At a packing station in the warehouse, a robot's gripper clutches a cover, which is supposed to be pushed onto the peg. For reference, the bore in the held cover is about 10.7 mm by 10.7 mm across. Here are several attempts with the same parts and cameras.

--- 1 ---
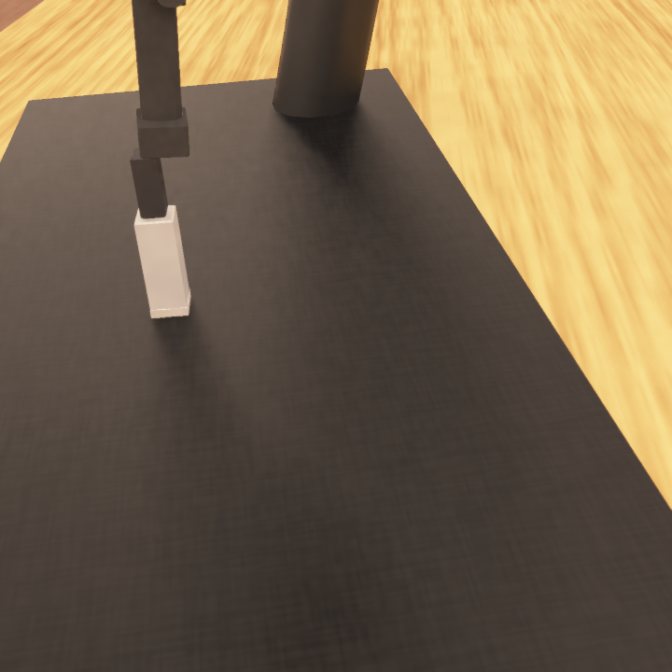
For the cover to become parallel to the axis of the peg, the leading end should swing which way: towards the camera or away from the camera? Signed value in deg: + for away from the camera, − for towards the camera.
-4.3
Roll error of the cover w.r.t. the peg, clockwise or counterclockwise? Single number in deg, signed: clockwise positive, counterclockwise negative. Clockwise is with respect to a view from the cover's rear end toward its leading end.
-7.2
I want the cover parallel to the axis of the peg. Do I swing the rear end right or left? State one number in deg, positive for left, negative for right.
4.9
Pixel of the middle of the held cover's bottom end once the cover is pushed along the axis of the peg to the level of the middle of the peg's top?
(165, 157)
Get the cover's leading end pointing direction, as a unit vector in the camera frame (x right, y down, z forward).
[-0.05, 0.80, 0.60]

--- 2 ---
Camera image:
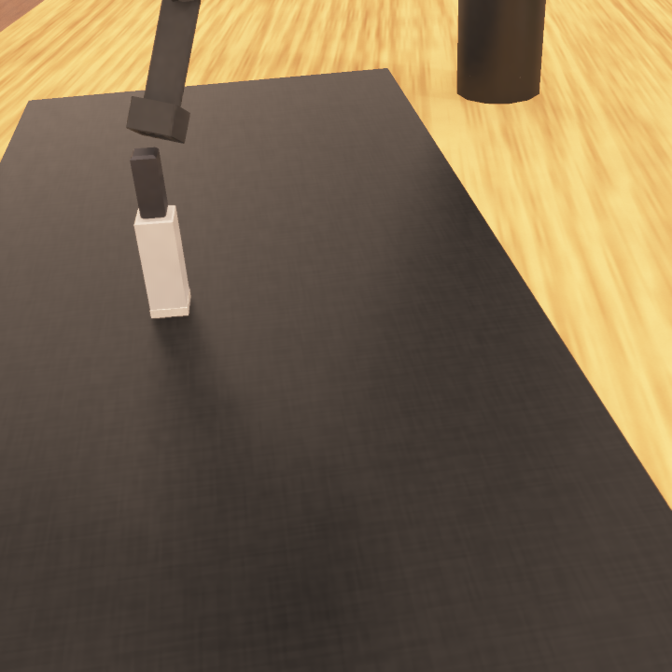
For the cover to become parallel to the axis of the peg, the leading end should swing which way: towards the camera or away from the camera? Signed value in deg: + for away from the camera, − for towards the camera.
24.6
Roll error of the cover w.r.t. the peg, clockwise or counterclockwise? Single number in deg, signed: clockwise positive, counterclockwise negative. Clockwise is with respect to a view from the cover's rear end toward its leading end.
14.6
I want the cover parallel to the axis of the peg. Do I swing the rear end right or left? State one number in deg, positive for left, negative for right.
20.4
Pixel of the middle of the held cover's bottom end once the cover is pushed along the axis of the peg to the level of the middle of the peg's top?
(158, 150)
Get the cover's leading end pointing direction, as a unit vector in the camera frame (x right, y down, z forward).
[-0.21, 0.97, 0.09]

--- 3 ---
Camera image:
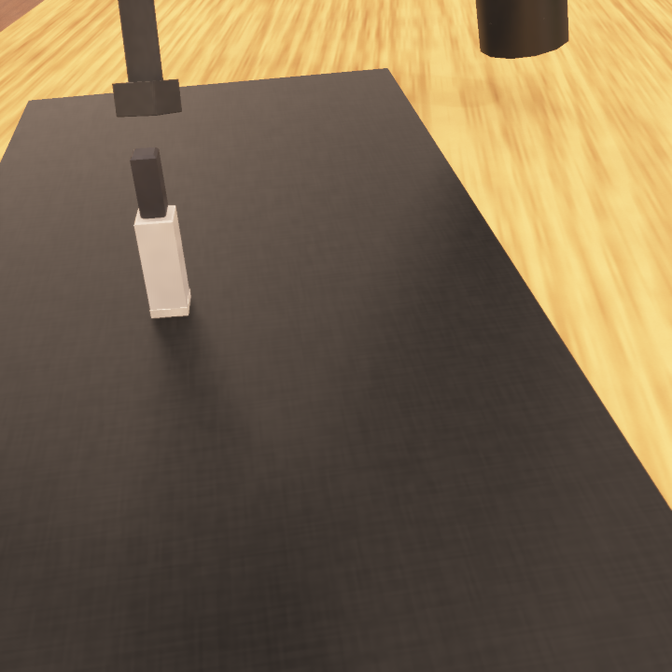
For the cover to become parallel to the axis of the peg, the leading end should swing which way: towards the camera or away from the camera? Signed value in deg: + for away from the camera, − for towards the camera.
15.9
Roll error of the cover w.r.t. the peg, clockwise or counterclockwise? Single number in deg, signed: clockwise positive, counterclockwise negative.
27.0
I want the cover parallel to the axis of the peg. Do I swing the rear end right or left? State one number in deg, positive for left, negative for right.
2.8
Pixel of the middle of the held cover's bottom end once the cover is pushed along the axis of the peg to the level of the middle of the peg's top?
(156, 153)
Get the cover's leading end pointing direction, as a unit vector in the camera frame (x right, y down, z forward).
[0.06, 0.95, 0.30]

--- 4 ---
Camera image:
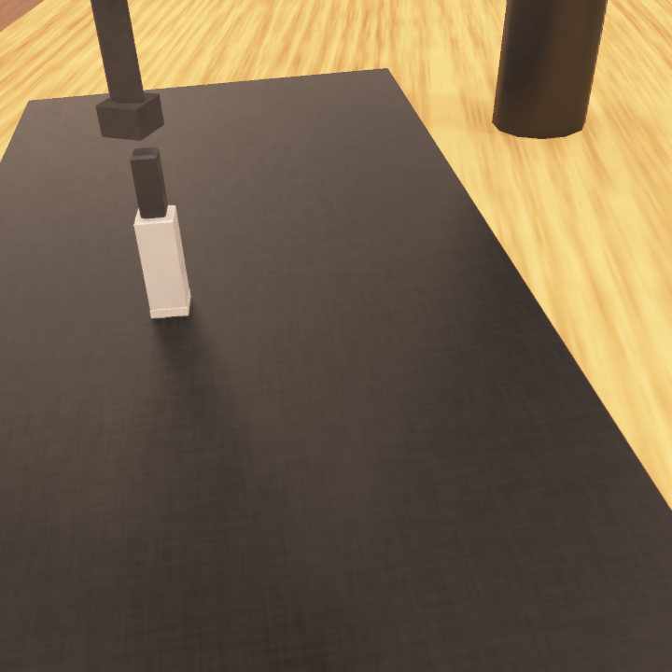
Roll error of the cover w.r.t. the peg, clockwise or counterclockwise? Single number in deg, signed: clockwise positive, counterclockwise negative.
25.4
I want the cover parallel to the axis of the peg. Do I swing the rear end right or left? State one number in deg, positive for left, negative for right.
-0.5
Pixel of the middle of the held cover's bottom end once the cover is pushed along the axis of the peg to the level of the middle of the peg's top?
(136, 147)
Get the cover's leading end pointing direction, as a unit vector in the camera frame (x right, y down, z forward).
[0.06, 0.83, 0.55]

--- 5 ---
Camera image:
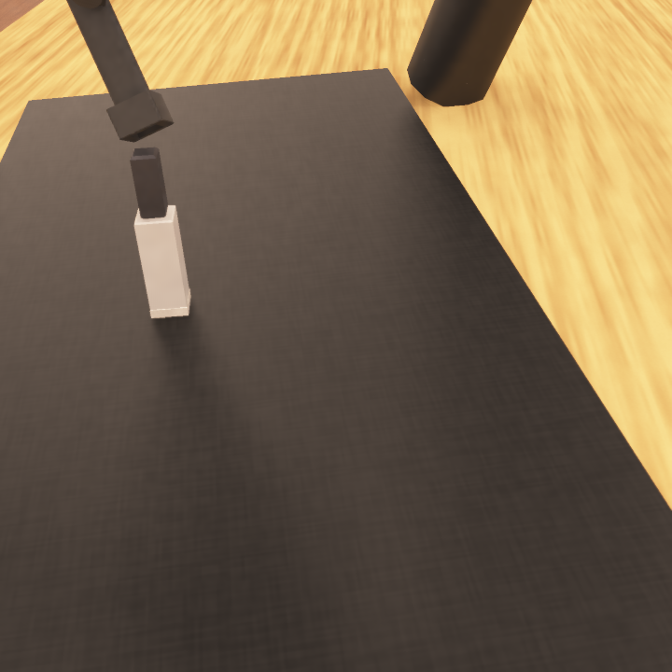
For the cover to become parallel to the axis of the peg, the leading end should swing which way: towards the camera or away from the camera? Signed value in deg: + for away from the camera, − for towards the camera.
29.9
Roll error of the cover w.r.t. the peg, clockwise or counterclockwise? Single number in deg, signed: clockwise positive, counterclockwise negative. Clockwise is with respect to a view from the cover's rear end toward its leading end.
3.4
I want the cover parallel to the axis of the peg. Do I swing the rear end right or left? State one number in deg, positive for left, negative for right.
-14.9
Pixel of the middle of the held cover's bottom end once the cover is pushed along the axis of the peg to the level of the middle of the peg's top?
(151, 151)
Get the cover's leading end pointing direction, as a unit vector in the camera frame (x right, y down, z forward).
[0.40, 0.91, 0.11]

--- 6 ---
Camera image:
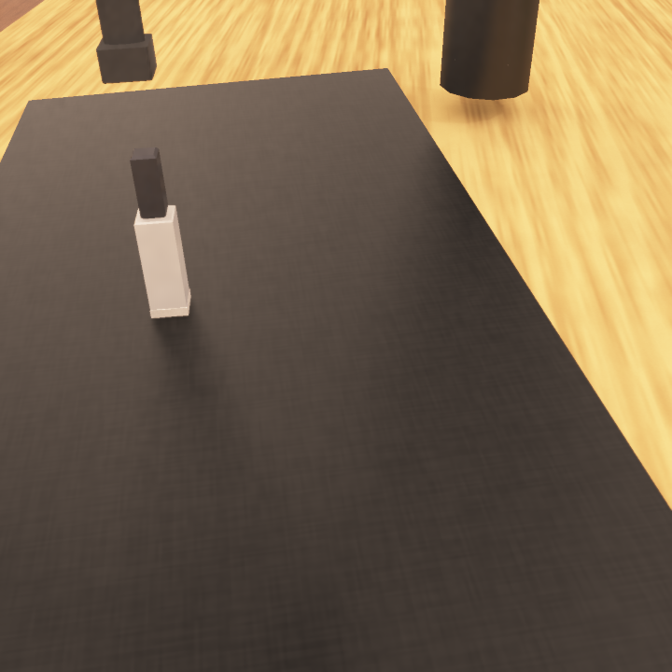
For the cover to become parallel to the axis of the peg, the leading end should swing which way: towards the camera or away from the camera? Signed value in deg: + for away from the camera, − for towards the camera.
0.0
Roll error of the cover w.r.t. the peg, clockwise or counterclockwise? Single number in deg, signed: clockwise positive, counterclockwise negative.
0.0
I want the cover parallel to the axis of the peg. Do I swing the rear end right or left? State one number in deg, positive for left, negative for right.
0.0
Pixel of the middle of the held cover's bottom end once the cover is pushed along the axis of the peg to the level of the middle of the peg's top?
(143, 151)
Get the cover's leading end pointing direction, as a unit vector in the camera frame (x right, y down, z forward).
[0.05, 0.83, 0.55]

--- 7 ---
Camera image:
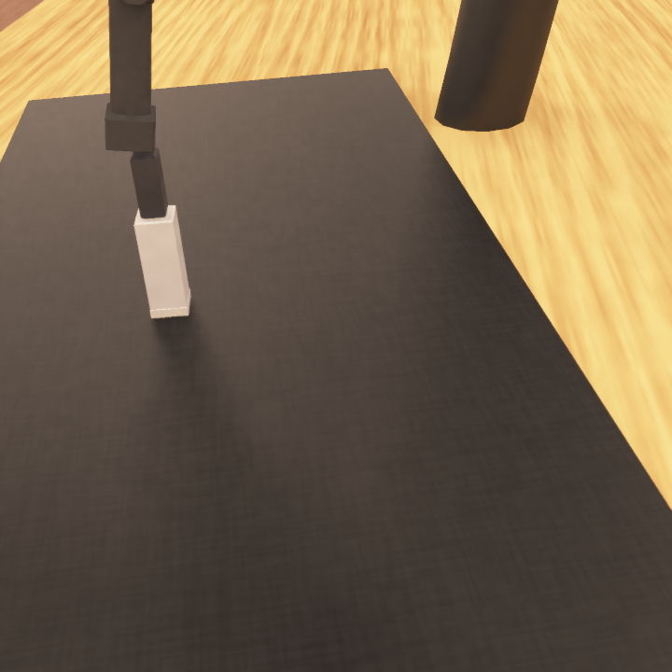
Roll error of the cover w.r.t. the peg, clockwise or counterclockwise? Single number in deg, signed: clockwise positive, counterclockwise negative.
-4.5
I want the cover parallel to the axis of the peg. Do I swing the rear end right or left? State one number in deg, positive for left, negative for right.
9.5
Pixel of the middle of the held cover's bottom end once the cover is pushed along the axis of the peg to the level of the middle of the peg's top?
(132, 152)
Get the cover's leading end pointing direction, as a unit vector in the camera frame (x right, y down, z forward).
[-0.12, 0.83, 0.55]

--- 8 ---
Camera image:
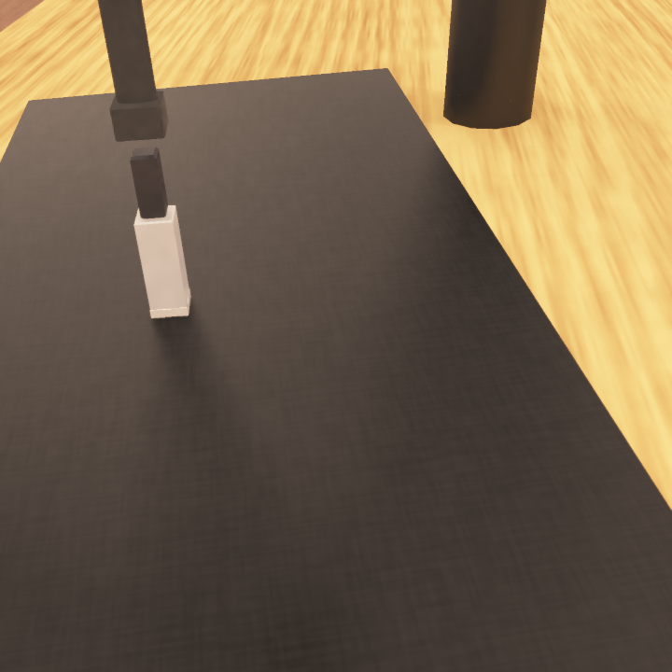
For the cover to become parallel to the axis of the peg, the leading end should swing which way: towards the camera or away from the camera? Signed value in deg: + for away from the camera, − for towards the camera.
0.0
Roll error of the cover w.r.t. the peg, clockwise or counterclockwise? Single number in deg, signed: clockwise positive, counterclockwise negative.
0.0
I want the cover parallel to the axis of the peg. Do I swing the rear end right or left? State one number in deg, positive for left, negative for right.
0.0
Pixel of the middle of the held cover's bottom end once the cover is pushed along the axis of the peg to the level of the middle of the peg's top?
(146, 155)
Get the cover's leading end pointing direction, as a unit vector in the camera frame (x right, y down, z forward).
[0.05, 0.83, 0.55]
